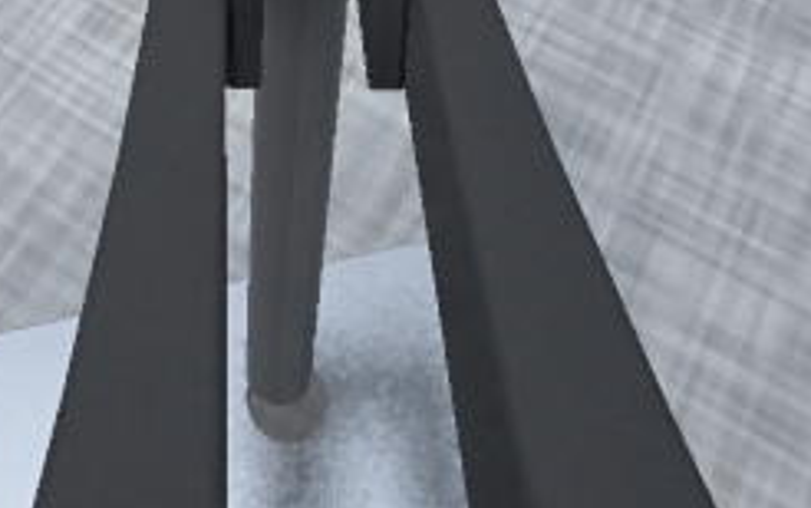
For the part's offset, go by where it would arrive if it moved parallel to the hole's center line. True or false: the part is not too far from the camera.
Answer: True

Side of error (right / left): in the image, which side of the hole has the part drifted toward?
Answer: Left

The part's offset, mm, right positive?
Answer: -1.1 mm

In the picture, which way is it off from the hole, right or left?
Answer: left
